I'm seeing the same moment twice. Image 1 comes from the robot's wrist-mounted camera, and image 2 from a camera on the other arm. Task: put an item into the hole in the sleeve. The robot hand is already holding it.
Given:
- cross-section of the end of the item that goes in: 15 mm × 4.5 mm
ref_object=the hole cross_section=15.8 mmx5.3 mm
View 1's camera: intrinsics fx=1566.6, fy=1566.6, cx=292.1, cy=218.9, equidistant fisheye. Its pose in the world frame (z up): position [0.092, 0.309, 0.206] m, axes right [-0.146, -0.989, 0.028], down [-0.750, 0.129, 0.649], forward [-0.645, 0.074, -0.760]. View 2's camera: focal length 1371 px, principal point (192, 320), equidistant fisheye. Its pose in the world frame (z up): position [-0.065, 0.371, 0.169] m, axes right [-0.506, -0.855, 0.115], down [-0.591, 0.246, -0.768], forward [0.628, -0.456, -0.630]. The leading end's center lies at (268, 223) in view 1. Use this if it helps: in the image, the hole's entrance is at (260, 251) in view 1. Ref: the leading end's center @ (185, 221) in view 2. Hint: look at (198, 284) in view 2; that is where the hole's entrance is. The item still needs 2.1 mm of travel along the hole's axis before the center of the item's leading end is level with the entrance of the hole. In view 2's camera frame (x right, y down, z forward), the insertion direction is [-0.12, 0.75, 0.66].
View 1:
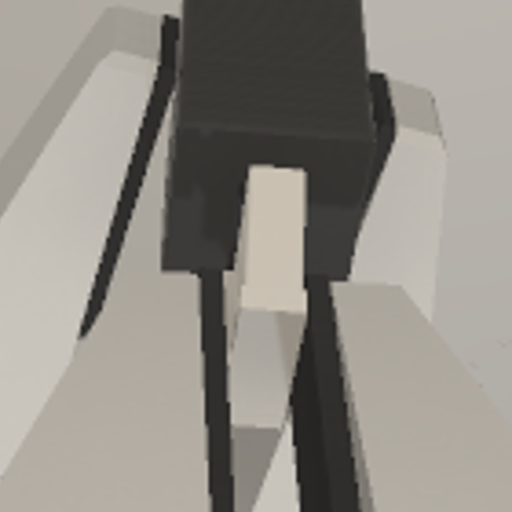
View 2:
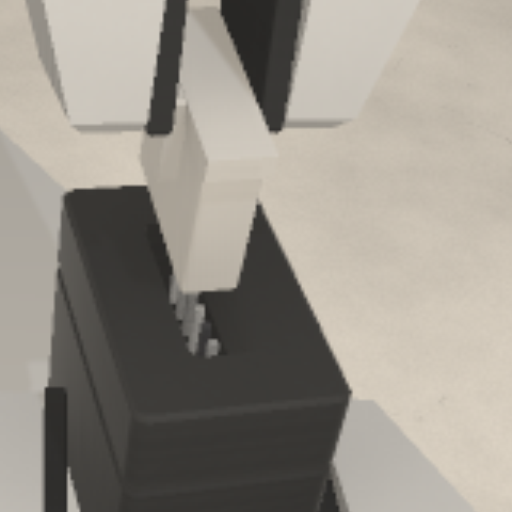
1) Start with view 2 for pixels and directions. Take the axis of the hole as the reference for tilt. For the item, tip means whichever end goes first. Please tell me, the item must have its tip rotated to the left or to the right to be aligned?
To the right.
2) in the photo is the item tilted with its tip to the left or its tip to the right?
left
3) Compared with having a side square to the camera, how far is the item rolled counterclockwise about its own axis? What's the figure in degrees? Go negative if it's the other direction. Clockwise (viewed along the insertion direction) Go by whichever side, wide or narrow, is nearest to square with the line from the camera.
21
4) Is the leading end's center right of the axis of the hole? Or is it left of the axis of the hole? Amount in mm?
Left, 1.7 mm
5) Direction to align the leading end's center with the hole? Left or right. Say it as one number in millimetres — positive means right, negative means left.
1.7
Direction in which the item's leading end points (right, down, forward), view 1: [0.02, -0.78, 0.63]
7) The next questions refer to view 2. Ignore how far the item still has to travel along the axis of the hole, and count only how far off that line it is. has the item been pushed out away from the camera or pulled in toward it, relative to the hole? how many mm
pushed out away from the camera, 4.9 mm
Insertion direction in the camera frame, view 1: [-0.02, -0.67, 0.74]
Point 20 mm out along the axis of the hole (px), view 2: (235, 61)
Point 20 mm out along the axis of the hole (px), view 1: (262, 428)
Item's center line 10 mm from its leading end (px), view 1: (264, 321)
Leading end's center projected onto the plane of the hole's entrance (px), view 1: (267, 206)
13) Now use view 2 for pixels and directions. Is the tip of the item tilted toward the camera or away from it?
away
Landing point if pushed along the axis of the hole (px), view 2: (182, 242)
